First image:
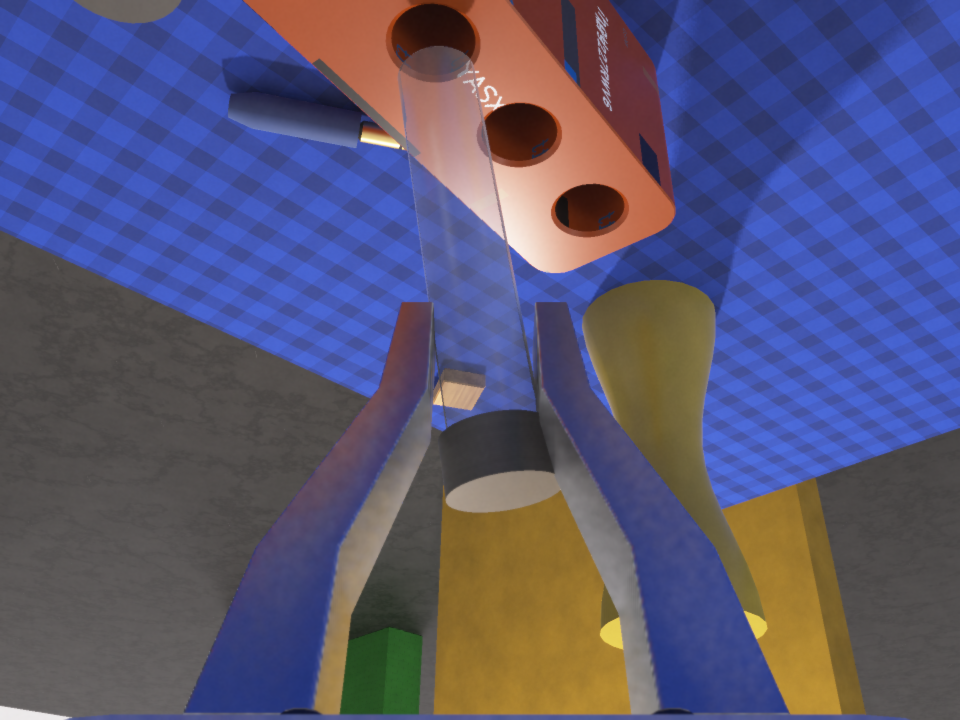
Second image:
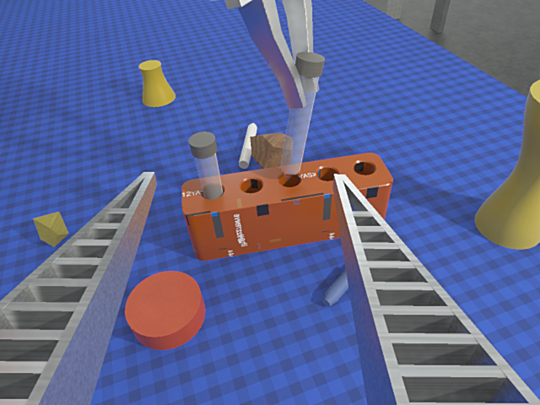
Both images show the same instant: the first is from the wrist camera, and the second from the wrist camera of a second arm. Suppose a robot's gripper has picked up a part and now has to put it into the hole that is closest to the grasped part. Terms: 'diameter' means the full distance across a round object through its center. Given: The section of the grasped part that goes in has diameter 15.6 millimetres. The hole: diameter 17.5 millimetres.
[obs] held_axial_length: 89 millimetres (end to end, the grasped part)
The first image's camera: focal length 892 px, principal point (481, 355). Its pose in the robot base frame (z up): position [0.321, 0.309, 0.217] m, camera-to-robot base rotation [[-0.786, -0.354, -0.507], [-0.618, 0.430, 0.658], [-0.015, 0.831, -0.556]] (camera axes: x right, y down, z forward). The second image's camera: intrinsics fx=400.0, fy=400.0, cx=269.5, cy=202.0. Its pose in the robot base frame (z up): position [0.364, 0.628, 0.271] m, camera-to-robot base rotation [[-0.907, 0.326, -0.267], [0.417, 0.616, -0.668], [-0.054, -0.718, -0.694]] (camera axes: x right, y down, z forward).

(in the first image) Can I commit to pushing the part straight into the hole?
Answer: Not yet. Swing the part's rear end 10° to the left and 6° nearer to the camera, pivoting on its leading end. Move the part 0.9 mm to the left. Then slide it straight in.
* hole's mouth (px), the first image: (433, 44)
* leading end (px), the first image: (435, 72)
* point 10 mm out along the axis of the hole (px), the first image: (431, 75)
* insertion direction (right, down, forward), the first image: [0.01, -0.83, 0.56]
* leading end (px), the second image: (289, 169)
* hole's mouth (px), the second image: (289, 179)
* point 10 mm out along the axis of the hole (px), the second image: (289, 169)
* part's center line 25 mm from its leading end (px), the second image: (295, 142)
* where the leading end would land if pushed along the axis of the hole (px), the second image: (290, 178)
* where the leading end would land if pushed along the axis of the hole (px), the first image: (437, 44)

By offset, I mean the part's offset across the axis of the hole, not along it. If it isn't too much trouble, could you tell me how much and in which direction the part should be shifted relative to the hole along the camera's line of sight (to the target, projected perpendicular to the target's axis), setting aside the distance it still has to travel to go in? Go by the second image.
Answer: 0.8 mm toward the camera
